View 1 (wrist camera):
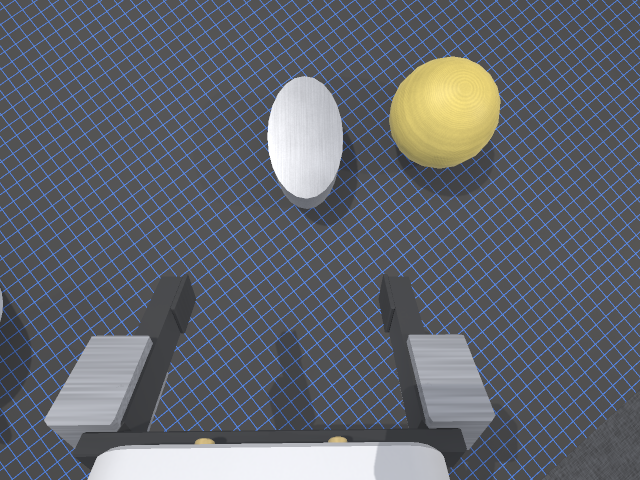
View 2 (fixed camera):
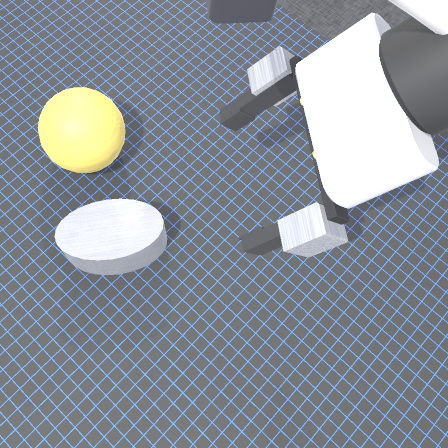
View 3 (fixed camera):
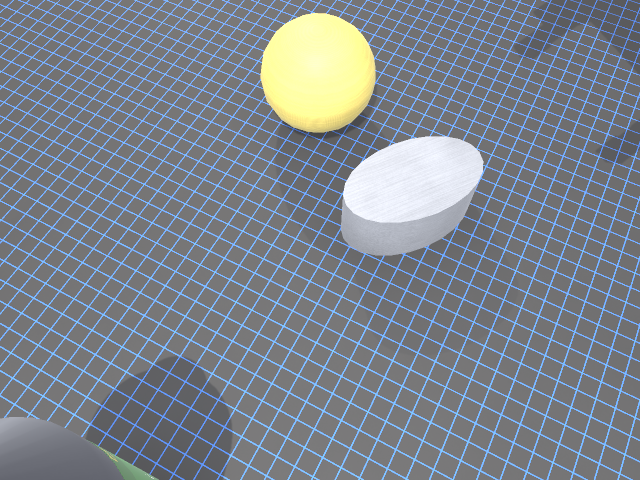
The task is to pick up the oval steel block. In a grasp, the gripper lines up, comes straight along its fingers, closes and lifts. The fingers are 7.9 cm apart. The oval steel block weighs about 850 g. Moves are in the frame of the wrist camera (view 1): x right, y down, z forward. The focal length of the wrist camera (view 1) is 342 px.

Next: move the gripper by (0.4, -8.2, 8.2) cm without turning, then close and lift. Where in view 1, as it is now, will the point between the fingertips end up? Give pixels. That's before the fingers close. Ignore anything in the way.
(304, 146)

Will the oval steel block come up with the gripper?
Yes

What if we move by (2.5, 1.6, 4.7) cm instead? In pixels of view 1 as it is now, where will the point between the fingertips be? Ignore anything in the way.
(339, 303)

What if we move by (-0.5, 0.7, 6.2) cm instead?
(288, 283)
